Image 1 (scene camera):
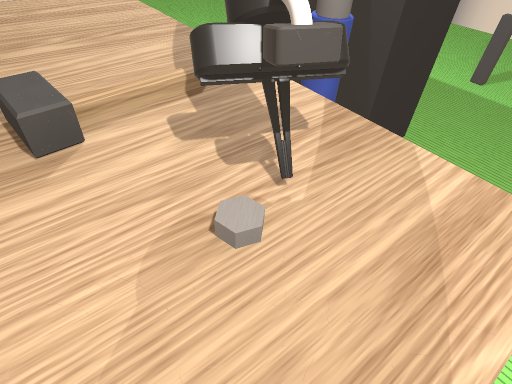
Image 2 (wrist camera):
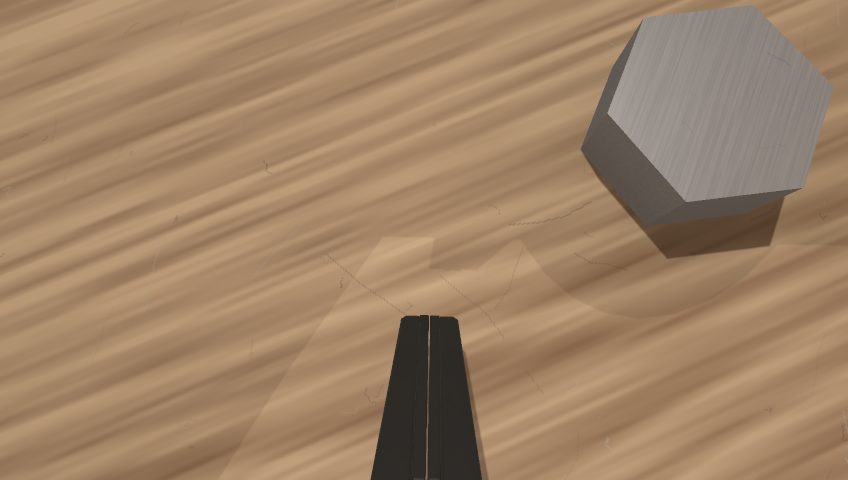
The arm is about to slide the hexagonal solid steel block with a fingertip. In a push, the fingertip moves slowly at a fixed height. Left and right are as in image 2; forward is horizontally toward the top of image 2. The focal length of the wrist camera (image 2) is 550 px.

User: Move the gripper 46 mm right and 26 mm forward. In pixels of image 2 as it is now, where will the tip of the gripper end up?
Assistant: (681, 180)

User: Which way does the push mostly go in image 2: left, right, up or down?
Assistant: right

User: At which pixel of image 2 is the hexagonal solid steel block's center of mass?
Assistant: (697, 120)

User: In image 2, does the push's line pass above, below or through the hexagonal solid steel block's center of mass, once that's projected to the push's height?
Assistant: Below it

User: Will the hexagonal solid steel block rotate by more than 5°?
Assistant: Yes.
